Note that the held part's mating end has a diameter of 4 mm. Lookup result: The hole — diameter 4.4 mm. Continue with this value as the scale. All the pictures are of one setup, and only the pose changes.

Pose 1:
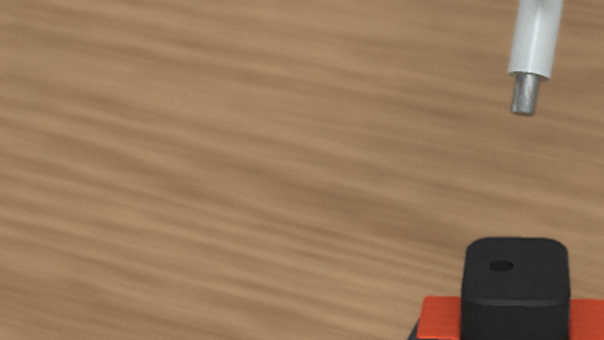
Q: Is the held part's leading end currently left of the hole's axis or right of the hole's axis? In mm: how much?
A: 2.8 mm right
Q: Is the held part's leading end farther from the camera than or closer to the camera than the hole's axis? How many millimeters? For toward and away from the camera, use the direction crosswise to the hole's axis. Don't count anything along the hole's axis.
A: 1.9 mm closer
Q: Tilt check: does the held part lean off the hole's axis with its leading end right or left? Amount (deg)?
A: 8 deg left

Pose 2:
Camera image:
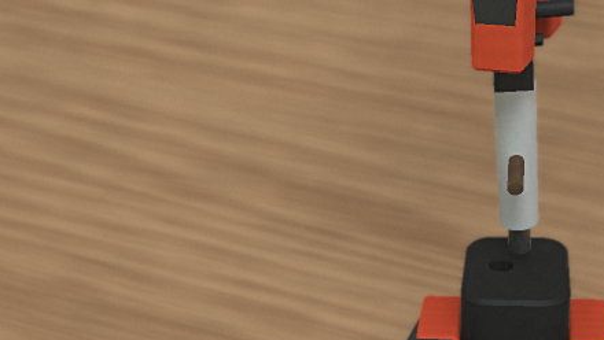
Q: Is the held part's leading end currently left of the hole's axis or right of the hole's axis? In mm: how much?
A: 3.2 mm right
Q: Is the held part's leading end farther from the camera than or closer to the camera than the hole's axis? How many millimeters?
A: 4.0 mm farther
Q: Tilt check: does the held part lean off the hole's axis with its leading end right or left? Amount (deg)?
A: 3 deg right

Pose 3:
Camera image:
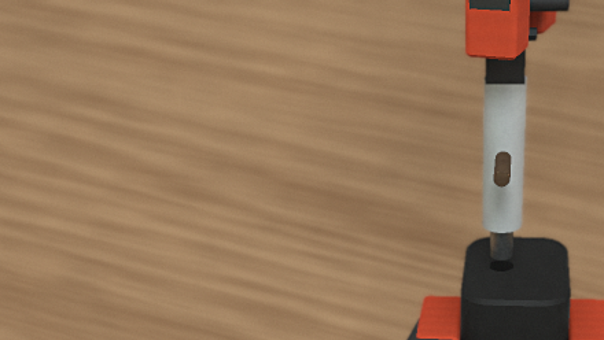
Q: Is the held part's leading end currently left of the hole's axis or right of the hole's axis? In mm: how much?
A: 0.0 mm
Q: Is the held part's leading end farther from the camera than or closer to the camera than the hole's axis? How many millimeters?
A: 0.0 mm
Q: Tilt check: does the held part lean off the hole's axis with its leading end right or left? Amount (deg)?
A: 0 deg

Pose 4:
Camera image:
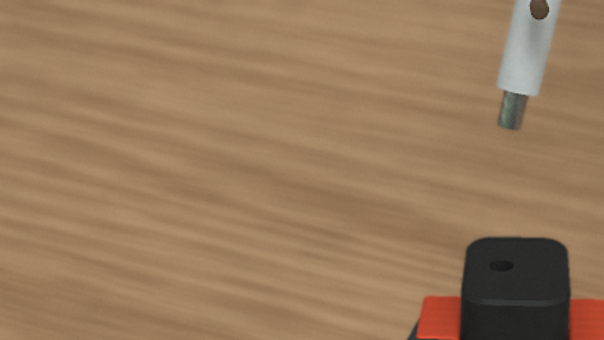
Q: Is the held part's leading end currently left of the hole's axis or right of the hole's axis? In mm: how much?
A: 0.7 mm right
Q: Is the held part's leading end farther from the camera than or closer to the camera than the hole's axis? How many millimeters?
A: 2.9 mm closer
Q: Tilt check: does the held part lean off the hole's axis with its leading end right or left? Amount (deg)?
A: 12 deg left

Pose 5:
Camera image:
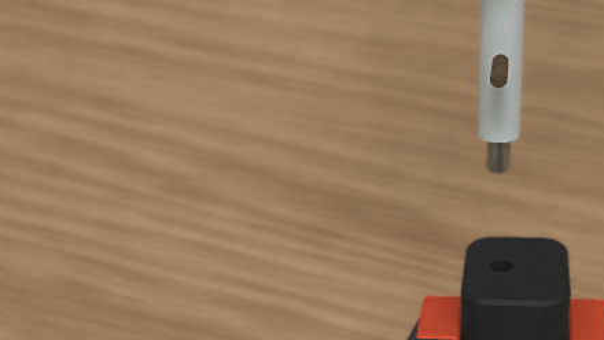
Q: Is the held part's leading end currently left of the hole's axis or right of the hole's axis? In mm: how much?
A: 0.9 mm left
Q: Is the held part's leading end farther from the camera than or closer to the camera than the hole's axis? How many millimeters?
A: 3.1 mm farther
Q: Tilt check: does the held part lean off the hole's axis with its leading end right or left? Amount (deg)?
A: 0 deg

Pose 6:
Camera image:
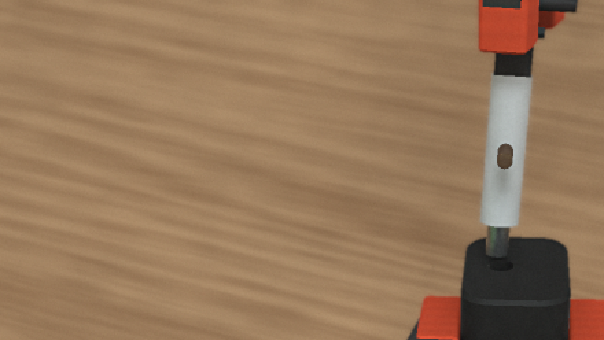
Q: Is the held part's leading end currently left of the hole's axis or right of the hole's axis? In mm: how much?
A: 0.9 mm left
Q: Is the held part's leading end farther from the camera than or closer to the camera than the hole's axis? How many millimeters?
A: 3.2 mm farther
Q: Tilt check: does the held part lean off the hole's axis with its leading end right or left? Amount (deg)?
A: 4 deg left

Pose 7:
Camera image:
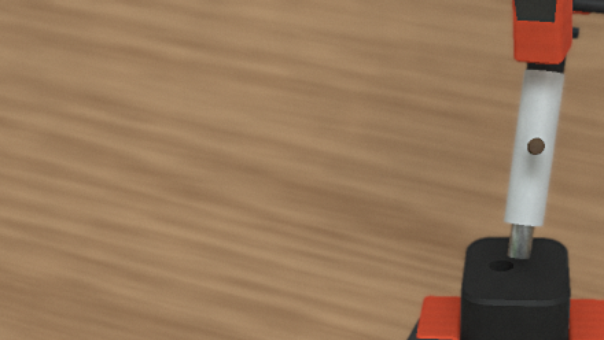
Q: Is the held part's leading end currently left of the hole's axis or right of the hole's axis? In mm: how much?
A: 3.0 mm right
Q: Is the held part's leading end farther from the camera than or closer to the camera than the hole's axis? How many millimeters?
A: 1.0 mm closer
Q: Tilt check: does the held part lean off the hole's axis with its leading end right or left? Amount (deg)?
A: 6 deg left
